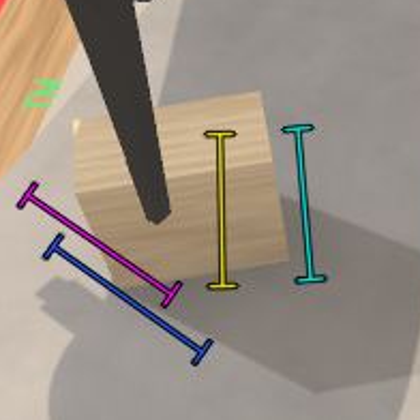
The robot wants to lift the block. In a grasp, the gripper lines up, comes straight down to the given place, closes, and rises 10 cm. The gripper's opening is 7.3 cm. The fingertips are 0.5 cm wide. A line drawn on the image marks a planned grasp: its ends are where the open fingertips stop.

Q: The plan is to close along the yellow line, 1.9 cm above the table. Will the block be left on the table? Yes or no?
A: No
